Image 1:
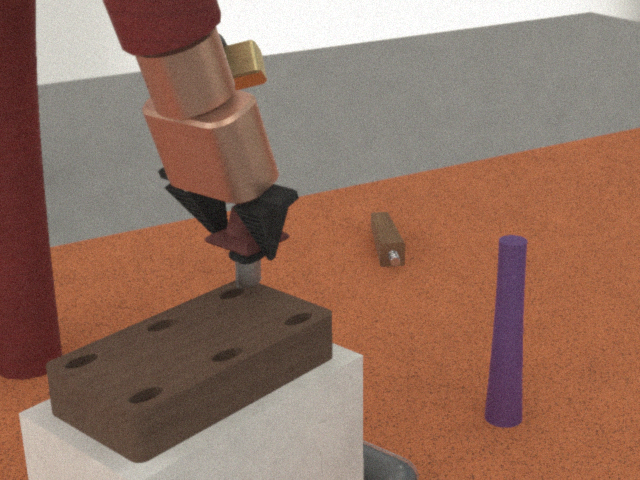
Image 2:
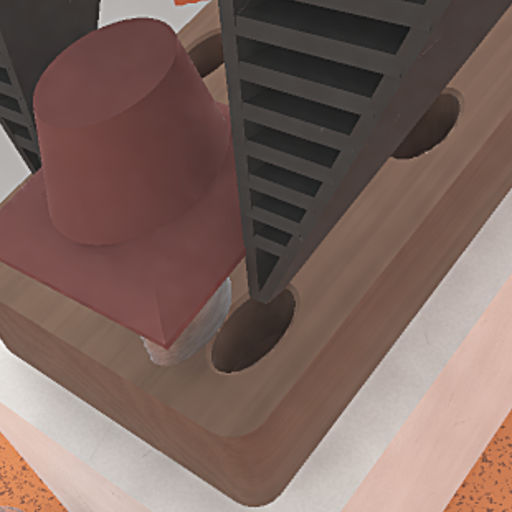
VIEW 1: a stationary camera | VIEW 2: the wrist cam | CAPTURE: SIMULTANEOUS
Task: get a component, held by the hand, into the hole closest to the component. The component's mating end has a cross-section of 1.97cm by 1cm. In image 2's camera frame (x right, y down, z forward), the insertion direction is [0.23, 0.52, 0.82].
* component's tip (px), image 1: (248, 283)
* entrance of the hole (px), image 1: (233, 292)
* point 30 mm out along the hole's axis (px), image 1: (230, 247)
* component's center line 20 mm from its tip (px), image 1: (247, 253)
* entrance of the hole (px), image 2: (252, 326)
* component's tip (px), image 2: (192, 323)
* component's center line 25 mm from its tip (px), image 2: (156, 221)
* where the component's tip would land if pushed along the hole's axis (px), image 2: (197, 341)
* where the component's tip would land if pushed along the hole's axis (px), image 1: (249, 291)

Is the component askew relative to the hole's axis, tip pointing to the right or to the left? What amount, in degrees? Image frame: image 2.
1° right

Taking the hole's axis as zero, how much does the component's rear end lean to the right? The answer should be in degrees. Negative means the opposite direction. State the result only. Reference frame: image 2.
-1

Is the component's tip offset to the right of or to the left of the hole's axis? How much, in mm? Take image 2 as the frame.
9.9 mm left

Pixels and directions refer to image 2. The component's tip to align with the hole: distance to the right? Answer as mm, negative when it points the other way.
9.9

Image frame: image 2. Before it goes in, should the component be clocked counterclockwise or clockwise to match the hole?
clockwise

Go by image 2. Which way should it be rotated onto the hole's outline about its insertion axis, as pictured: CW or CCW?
CW

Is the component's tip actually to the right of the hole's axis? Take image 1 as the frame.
yes

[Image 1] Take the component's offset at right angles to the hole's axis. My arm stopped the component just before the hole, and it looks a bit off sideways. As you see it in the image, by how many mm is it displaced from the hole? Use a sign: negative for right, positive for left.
-9.9 mm
